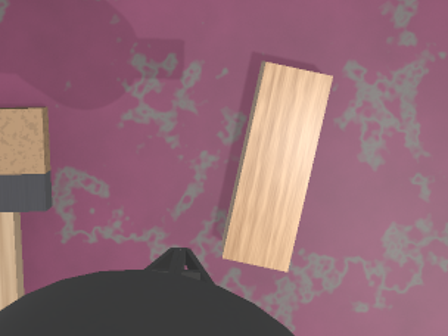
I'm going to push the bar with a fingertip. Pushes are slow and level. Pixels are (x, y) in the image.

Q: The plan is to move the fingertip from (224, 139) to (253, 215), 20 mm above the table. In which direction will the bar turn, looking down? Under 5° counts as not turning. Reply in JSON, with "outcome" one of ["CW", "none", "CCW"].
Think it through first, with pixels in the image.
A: In the image, it goes mostly down.
The center of mass is at (274, 163).
The push's line passes left of the center of mass.
Pushing down, left of the center of mass, turns it counterclockwise.
Answer: {"outcome": "CCW"}
